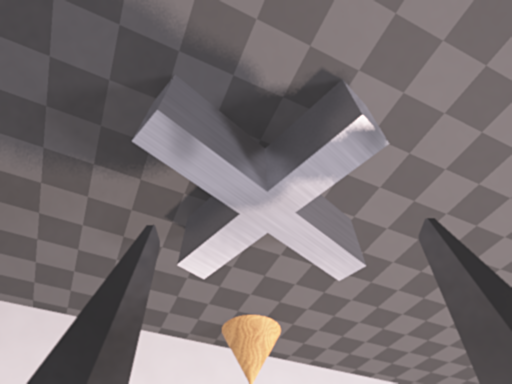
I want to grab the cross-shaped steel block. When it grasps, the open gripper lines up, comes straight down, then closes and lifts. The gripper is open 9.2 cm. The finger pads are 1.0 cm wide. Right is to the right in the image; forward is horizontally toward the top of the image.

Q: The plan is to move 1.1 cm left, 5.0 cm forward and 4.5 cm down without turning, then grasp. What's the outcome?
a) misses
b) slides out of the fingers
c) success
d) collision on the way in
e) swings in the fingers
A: a

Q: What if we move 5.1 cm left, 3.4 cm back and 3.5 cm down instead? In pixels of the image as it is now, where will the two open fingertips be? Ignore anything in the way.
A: (81, 229) and (267, 225)

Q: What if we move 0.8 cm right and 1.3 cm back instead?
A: (184, 257) and (431, 251)

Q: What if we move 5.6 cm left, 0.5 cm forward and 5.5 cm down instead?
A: (62, 140) and (259, 134)

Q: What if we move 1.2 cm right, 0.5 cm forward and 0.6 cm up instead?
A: (188, 235) and (471, 228)
